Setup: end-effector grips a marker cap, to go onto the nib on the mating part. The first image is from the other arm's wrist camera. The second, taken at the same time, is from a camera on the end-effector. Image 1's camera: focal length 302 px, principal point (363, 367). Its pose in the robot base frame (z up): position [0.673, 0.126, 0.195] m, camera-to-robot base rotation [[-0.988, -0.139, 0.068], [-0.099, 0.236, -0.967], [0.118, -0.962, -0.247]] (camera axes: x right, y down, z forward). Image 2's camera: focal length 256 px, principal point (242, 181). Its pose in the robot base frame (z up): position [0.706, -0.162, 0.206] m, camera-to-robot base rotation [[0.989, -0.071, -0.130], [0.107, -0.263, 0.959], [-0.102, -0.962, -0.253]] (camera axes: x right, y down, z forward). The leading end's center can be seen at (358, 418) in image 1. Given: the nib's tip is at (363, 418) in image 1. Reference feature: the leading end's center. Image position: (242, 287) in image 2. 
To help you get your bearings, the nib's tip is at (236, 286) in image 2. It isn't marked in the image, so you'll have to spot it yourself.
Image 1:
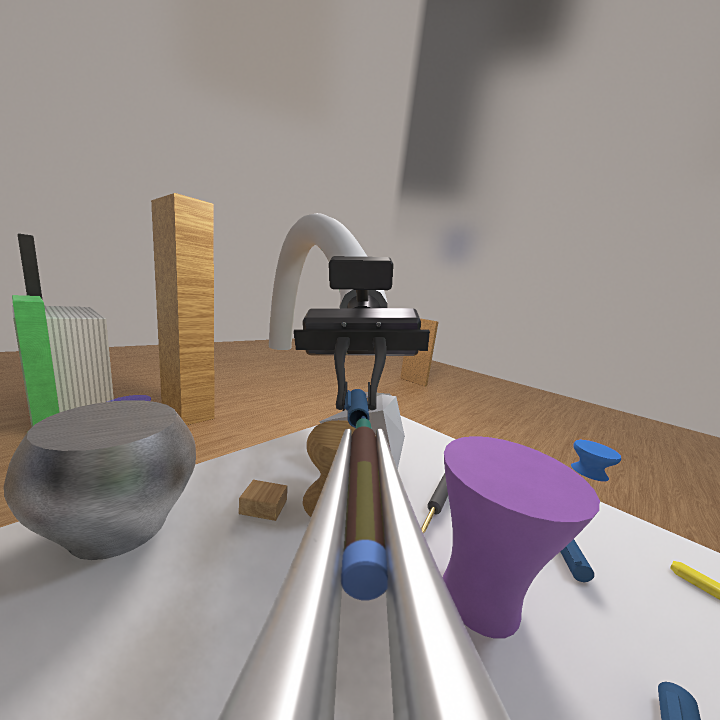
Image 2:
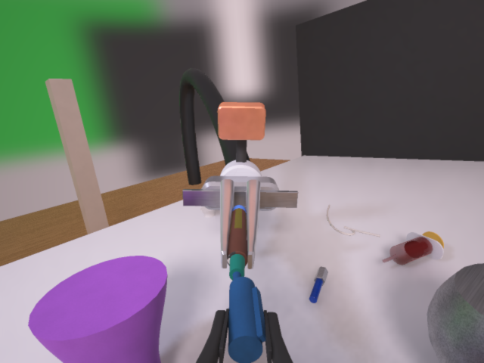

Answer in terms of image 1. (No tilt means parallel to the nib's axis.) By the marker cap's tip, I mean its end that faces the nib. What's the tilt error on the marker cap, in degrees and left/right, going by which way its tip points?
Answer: 2° right
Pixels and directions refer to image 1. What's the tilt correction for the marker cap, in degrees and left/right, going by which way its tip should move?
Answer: 2° left
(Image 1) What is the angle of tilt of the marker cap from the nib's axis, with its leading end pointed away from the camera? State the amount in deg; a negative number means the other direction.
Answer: 0
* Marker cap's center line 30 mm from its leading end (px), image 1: (357, 401)
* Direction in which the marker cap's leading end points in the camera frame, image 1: [0.04, 0.25, -0.97]
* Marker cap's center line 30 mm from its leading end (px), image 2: (244, 334)
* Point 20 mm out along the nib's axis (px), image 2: (235, 314)
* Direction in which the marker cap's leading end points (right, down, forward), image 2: [-0.03, -0.25, 0.97]
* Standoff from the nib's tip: 0 mm
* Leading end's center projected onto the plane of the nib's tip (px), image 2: (242, 286)
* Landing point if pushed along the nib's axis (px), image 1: (358, 418)
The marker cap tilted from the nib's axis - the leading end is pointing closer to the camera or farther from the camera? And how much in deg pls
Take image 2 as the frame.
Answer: 0°
